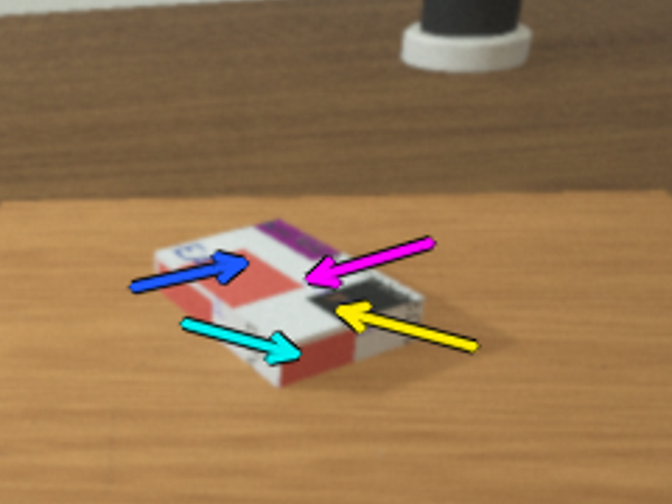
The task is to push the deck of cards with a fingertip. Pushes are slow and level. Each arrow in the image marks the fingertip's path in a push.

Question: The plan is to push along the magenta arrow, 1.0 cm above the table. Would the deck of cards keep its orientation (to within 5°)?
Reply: Yes.
